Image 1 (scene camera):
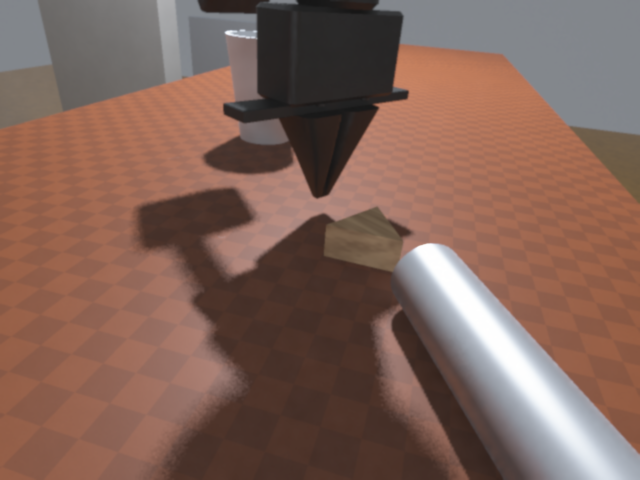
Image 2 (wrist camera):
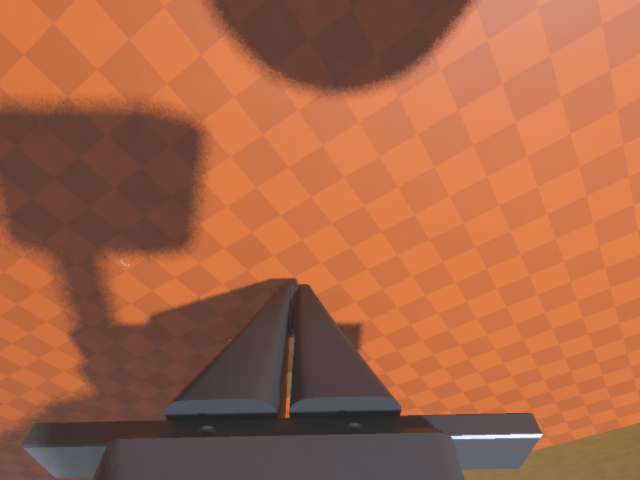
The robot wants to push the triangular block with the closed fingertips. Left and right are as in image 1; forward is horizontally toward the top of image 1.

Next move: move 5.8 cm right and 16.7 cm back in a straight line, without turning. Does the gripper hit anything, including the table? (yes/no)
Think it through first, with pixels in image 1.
Path of the gripper's tip: [320, 196] to [514, 436]
Height above the table: 1.0 cm to 1.0 cm
After 4.2 cm, a finger hits the triangular block at [348, 217].
Answer: yes
